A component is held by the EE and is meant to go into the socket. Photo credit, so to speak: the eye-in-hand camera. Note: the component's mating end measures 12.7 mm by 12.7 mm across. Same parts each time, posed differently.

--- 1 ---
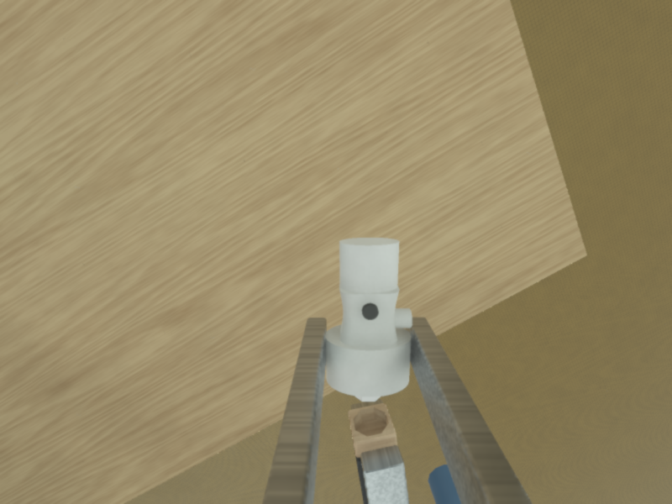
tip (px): (367, 390)
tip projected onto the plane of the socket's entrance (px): (370, 413)
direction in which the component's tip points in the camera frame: [0.02, 0.97, 0.25]
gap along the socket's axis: 11 mm

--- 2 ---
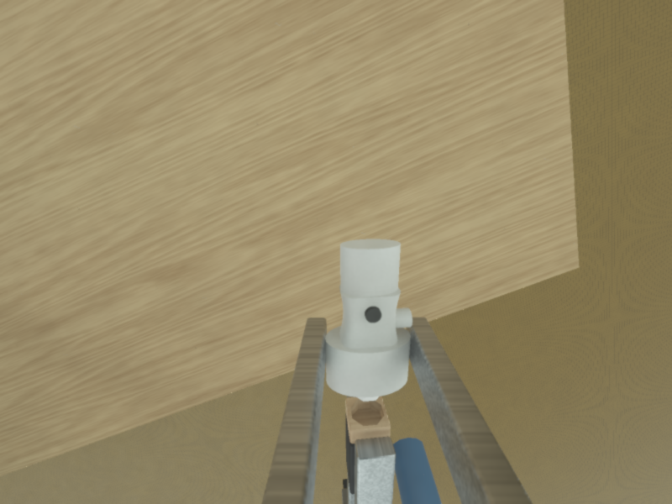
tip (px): (366, 389)
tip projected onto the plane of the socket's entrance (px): (366, 411)
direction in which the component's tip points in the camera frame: [0.01, 0.95, 0.30]
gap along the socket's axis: 12 mm

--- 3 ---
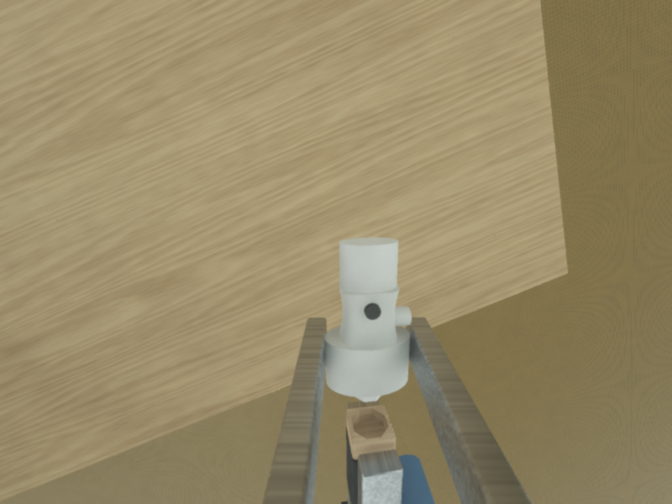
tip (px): (367, 390)
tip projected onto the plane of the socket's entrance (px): (366, 408)
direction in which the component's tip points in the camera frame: [0.02, 0.97, 0.25]
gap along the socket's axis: 9 mm

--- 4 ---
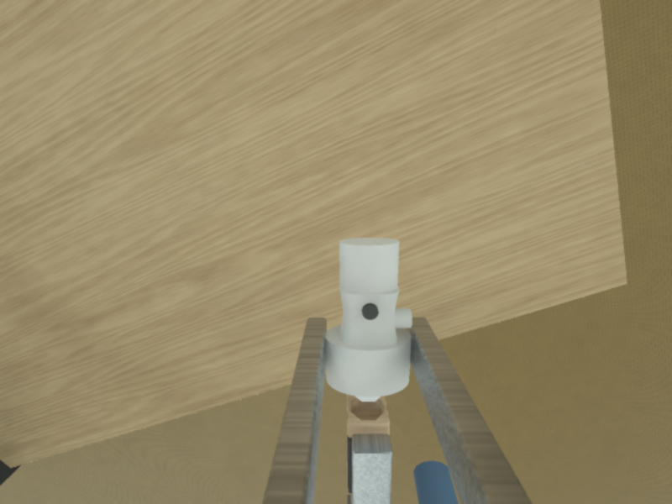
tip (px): (367, 390)
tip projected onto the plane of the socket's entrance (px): (367, 406)
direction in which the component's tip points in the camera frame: [0.02, 0.97, 0.25]
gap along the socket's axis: 8 mm

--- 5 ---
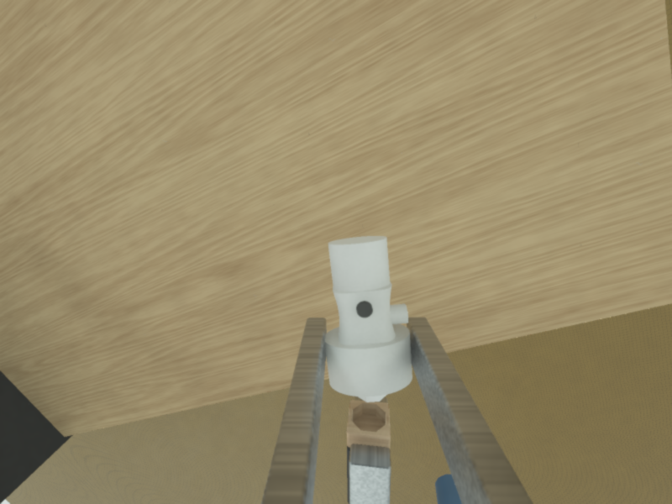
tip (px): (371, 390)
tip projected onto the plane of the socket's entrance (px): (371, 409)
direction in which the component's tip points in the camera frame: [0.11, 0.97, 0.21]
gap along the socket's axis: 9 mm

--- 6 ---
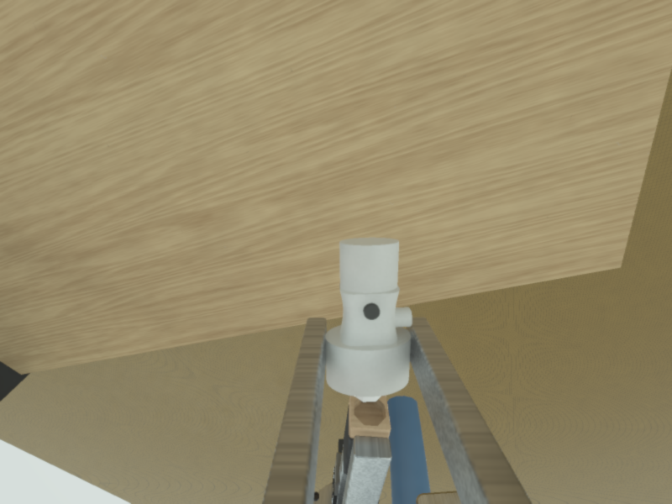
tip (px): (367, 390)
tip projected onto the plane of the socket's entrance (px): (363, 409)
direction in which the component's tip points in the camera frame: [0.02, 0.97, 0.25]
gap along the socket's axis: 13 mm

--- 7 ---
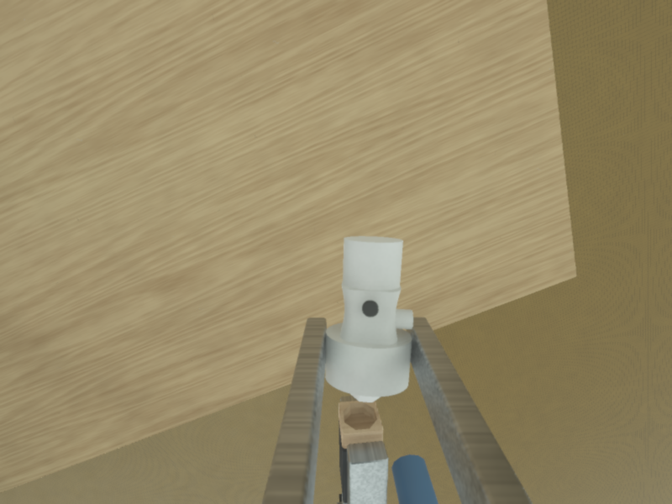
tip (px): (365, 391)
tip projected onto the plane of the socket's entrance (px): (365, 416)
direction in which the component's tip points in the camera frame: [-0.02, 0.98, 0.21]
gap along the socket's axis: 13 mm
